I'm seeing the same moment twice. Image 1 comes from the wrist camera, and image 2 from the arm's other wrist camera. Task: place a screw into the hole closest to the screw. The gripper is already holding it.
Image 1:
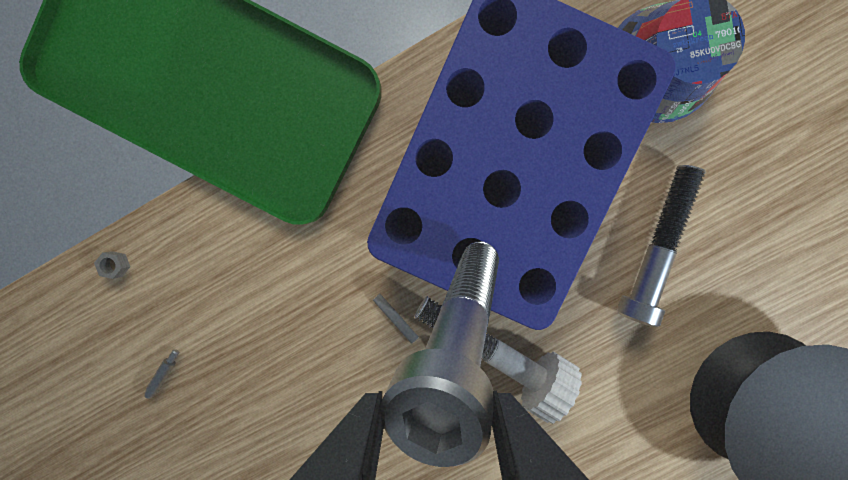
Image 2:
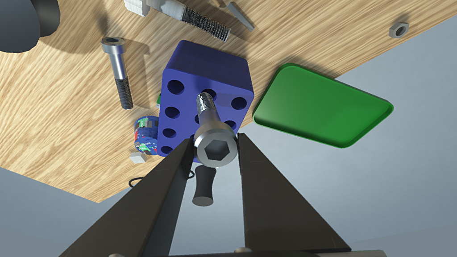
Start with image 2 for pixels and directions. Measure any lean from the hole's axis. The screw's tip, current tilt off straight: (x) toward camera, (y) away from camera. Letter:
y
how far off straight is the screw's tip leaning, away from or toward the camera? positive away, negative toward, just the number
+19.0°
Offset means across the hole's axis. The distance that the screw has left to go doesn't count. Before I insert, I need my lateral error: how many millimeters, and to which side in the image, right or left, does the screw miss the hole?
4.5 mm, left
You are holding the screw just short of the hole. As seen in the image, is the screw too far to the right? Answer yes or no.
No
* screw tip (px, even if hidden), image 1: (480, 258)
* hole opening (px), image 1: (470, 256)
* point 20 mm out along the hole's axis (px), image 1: (474, 260)
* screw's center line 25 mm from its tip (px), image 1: (475, 277)
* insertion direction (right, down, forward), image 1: [0.02, -0.07, 1.00]
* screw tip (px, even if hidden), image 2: (204, 99)
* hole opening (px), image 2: (208, 95)
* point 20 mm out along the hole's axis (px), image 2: (207, 105)
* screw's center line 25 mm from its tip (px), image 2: (206, 106)
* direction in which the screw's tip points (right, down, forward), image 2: [-0.19, -0.42, 0.89]
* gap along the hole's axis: 0.0078 m
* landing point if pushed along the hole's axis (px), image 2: (204, 96)
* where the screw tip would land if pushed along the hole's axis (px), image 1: (479, 256)
